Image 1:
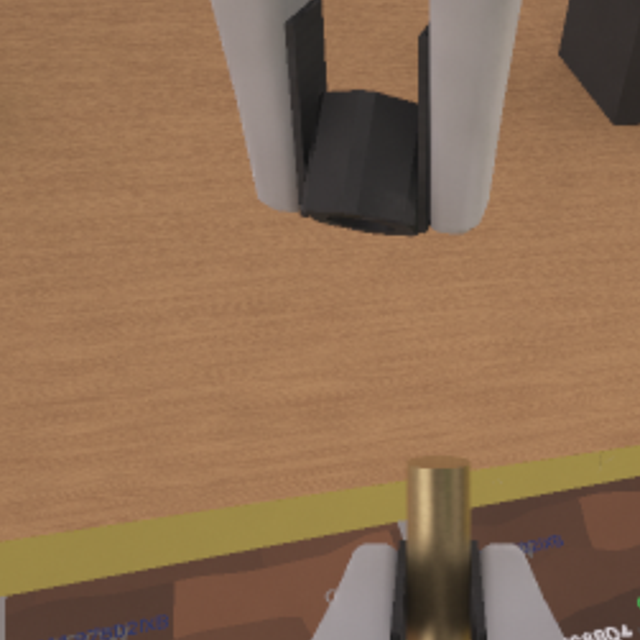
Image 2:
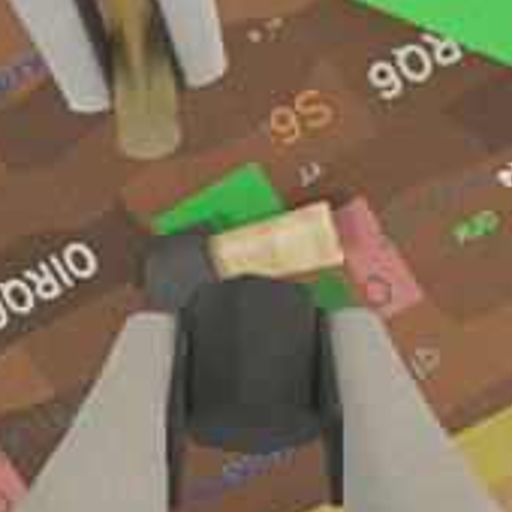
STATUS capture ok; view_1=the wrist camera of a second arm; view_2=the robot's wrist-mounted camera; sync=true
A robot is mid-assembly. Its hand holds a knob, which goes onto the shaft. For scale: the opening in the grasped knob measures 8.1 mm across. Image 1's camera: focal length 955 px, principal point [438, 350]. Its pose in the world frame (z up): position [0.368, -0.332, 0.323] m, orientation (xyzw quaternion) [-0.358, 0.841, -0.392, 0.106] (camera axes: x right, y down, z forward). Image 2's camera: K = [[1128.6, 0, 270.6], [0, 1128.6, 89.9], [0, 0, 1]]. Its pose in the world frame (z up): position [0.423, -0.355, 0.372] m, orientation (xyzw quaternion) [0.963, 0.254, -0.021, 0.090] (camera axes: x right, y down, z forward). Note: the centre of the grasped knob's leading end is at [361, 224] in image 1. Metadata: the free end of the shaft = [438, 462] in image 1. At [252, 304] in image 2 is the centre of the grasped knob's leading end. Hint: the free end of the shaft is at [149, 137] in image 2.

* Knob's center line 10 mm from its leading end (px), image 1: [374, 139]
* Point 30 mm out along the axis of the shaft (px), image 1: [438, 209]
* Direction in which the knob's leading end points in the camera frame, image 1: [-0.16, 0.99, -0.02]
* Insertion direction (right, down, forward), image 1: [0.00, 1.00, 0.09]
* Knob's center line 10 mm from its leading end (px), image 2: [253, 393]
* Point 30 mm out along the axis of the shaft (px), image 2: [173, 341]
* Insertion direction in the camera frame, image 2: [-0.16, -0.69, 0.71]
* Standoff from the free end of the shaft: 28.3 mm
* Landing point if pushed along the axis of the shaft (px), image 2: [218, 116]
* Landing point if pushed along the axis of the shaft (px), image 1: [362, 463]

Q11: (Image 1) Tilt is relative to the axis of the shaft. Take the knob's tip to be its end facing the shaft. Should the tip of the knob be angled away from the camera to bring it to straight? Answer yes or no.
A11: yes

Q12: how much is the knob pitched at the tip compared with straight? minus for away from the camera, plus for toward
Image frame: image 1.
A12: +6.0°

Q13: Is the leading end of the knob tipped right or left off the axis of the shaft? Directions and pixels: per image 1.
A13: Left

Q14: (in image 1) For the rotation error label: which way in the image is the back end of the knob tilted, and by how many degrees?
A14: Right, 9.4°

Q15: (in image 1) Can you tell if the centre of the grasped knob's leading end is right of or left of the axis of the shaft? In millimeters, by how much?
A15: 9.1 mm left

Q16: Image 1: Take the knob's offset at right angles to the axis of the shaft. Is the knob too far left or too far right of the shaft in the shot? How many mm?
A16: Left, 9.1 mm

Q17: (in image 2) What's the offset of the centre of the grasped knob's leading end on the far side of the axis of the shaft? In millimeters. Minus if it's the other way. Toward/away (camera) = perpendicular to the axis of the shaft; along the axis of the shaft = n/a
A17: -1.9

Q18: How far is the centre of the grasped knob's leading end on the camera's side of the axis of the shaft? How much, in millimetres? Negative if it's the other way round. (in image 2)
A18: 1.9

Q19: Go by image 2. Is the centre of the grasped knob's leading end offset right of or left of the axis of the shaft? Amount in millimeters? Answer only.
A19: 8.9 mm right

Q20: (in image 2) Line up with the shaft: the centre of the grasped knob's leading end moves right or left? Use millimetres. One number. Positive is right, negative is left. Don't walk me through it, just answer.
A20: -8.9

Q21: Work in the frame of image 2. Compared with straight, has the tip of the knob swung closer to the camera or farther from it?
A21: closer

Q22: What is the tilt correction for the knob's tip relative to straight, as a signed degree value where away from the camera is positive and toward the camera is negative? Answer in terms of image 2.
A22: +7.6°
